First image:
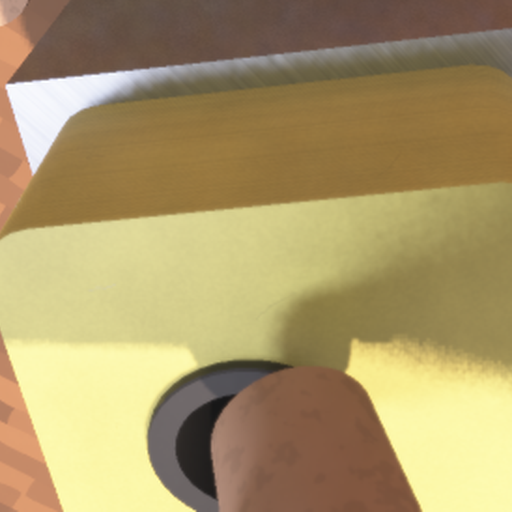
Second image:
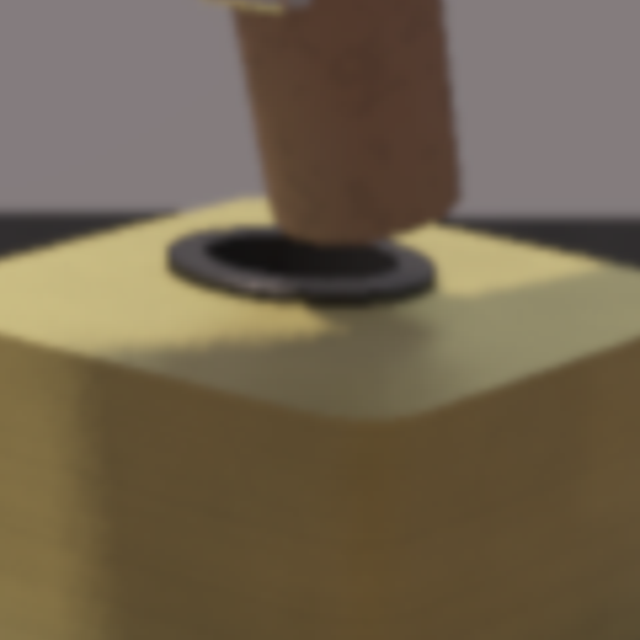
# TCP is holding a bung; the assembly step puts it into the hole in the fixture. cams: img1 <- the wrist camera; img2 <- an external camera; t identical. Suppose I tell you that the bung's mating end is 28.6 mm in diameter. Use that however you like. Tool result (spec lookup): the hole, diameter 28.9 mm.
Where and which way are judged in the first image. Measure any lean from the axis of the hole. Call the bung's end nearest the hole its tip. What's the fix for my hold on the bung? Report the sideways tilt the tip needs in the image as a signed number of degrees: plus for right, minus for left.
16.0°

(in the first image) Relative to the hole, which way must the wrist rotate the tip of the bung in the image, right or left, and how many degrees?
Right, 16.0 degrees

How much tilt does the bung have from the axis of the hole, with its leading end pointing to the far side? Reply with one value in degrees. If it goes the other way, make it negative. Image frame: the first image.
+2.2

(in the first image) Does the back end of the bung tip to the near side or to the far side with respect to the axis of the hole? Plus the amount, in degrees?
2.2° to the near side

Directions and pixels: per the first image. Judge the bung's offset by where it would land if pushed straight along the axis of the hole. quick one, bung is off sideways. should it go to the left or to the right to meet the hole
to the left

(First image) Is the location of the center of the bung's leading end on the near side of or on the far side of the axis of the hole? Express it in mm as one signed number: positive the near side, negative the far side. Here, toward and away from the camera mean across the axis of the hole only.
+19.7

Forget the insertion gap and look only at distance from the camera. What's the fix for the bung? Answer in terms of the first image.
Move it away from the camera.

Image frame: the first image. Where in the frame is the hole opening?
[253, 452]

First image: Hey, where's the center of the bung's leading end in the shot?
[294, 432]

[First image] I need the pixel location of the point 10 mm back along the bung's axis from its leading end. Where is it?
[308, 480]

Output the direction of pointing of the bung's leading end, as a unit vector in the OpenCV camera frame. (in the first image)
[-0.25, -0.40, 0.88]

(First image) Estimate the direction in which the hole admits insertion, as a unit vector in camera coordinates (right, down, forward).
[0.02, -0.42, 0.91]

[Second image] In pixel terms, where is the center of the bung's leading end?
[365, 199]

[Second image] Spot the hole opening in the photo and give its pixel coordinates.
[301, 256]

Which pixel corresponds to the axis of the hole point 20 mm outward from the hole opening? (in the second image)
[307, 120]

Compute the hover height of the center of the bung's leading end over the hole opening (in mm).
13.2

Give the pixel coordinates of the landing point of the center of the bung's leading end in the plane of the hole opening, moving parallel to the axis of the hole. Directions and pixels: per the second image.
[361, 292]

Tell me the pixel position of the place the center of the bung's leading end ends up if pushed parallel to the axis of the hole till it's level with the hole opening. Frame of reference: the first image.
[298, 374]

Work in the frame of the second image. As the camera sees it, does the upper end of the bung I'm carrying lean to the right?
No

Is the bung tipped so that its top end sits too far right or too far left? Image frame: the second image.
left
